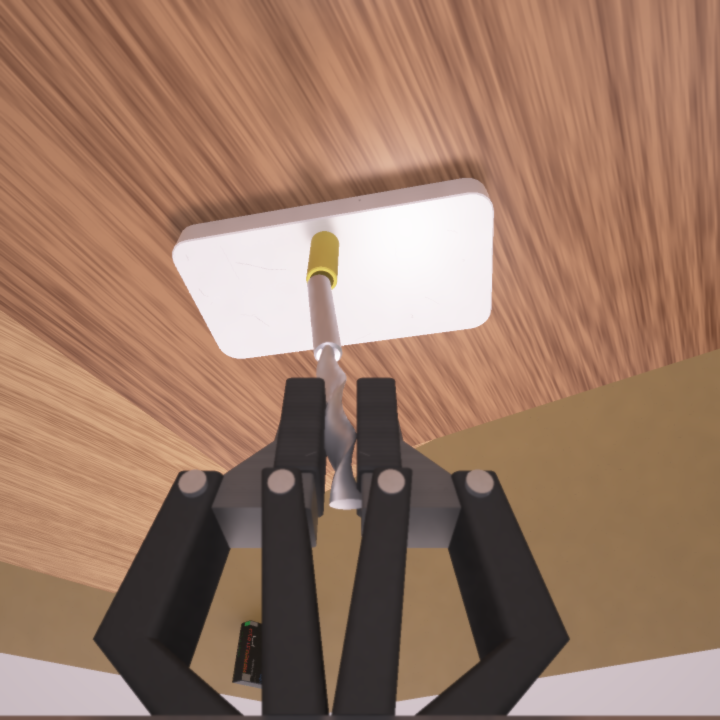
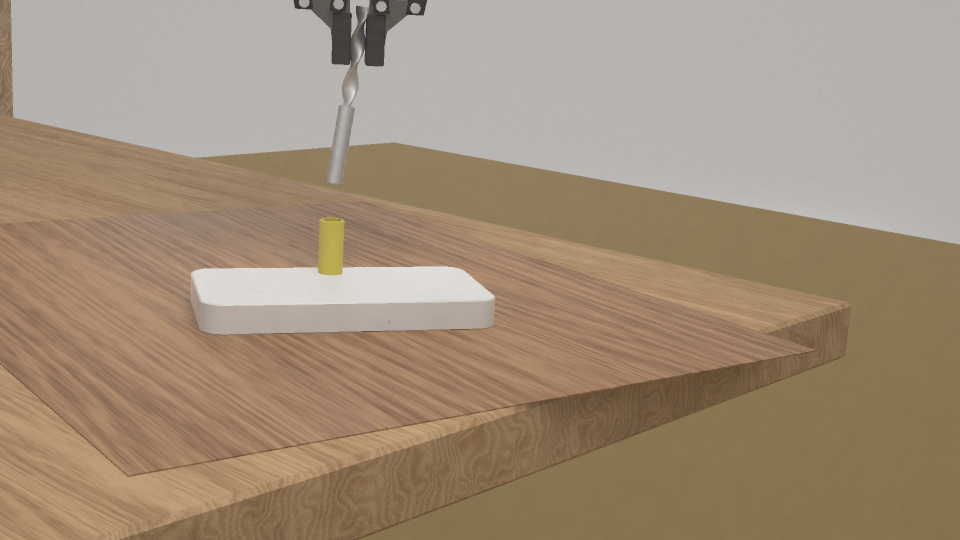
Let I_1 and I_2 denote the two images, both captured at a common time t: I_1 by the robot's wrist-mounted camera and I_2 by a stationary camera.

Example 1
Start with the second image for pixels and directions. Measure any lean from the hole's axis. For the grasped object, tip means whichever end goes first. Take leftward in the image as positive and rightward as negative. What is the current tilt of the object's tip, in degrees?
8°
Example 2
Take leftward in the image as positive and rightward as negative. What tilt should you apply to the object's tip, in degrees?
-8°
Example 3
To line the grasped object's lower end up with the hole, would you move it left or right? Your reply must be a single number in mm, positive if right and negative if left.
-0.3
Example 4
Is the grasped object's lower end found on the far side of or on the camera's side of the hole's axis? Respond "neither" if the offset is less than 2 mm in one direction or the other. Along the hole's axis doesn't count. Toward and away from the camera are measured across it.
Far side
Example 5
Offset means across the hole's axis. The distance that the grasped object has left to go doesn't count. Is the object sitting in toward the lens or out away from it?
out
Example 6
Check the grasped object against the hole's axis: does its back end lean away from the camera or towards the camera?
Away
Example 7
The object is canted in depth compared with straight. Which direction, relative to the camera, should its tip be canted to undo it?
Away from the camera
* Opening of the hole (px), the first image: [321, 280]
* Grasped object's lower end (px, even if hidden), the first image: [318, 283]
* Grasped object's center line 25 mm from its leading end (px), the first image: [325, 329]
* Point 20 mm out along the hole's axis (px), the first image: [318, 317]
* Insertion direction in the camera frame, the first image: [0.00, -0.71, 0.70]
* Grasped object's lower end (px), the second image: [333, 184]
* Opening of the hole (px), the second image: [332, 219]
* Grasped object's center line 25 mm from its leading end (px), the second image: [343, 129]
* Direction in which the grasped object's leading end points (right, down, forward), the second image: [-0.18, 0.98, 0.11]
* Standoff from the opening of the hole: 14.9 mm
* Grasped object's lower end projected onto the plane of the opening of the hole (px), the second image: [332, 216]
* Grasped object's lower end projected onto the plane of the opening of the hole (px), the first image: [321, 258]
